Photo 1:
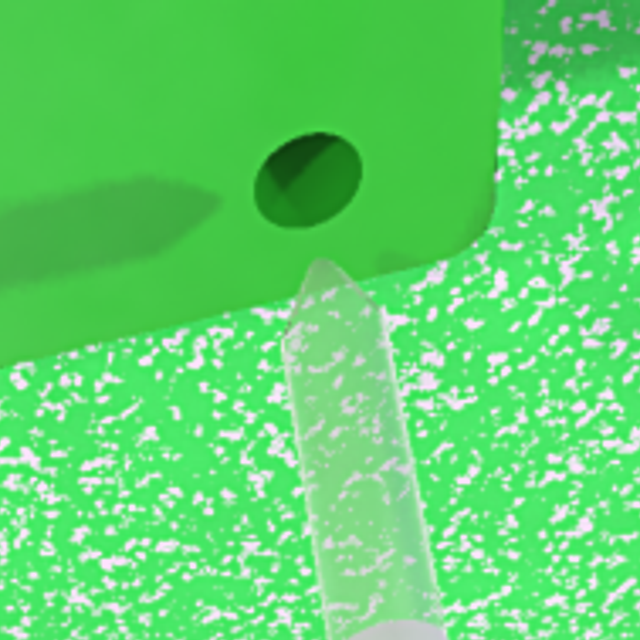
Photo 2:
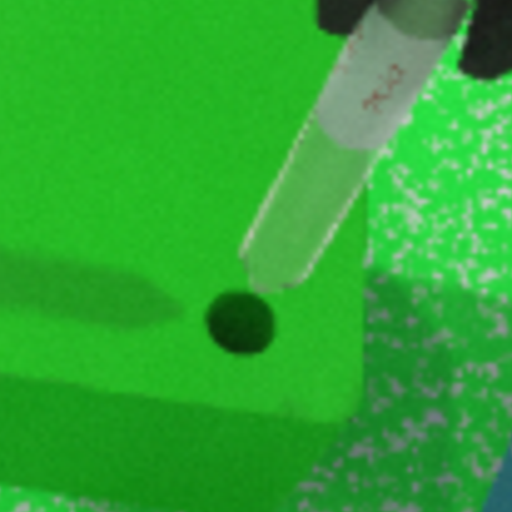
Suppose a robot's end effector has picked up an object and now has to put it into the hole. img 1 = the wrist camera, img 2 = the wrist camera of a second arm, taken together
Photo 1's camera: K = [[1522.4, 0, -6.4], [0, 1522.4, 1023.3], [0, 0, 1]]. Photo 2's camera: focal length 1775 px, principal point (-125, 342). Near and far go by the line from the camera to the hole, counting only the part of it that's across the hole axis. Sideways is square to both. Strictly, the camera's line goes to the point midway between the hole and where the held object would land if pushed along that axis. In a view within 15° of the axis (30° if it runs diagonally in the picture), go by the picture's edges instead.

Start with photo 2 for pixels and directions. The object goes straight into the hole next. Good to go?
Yes. It's lined up and straight, so slide it straight in.
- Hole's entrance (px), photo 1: (307, 182)
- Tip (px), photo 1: (321, 268)
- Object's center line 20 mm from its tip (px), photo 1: (350, 435)
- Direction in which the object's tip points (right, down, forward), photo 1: [-0.05, -0.92, 0.39]
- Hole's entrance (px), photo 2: (241, 322)
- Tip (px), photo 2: (260, 285)
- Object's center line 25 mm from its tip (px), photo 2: (311, 194)
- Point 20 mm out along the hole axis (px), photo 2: (279, 257)
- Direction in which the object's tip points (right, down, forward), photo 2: [-0.06, 0.42, 0.91]
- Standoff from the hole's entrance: 11.4 mm
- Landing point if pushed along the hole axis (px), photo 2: (239, 321)
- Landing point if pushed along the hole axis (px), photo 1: (305, 182)
